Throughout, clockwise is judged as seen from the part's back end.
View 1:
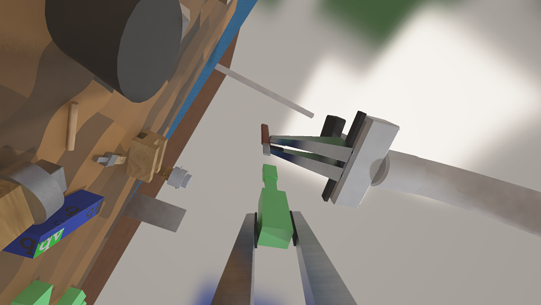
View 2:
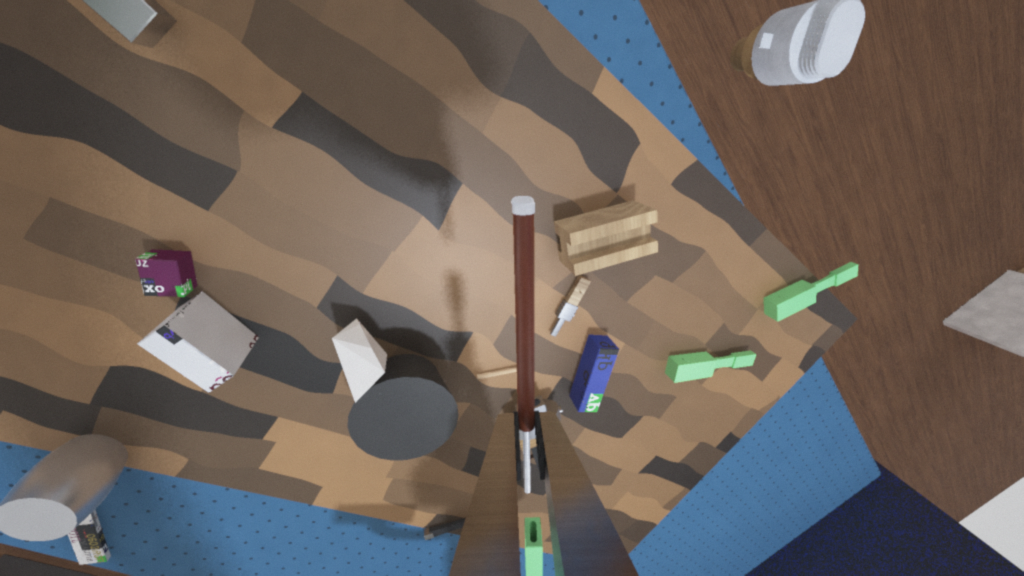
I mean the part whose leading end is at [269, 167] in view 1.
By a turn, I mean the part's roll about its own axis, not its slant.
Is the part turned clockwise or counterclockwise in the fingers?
Clockwise
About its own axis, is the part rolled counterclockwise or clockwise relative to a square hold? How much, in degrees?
15° clockwise
